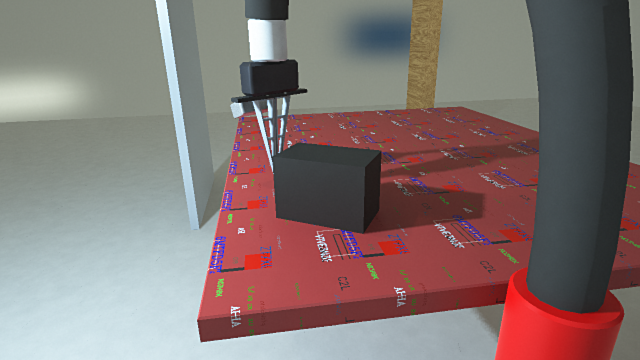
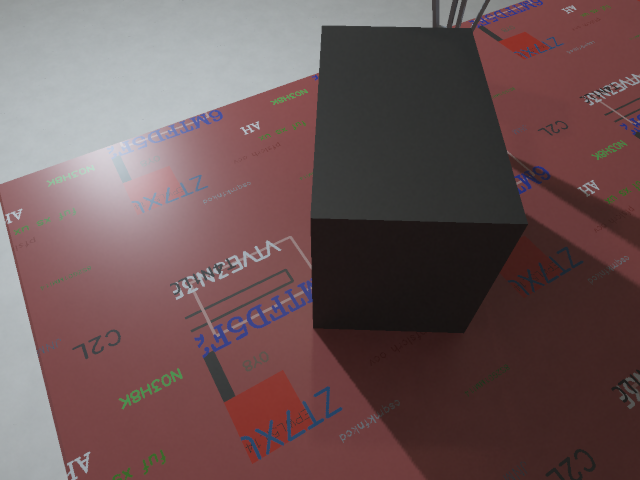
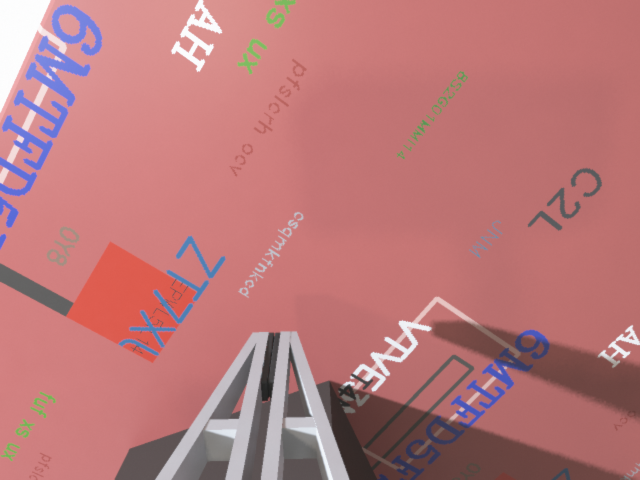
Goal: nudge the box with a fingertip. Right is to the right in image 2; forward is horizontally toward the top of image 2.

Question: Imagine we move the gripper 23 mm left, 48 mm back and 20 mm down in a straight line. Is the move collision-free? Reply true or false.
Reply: false
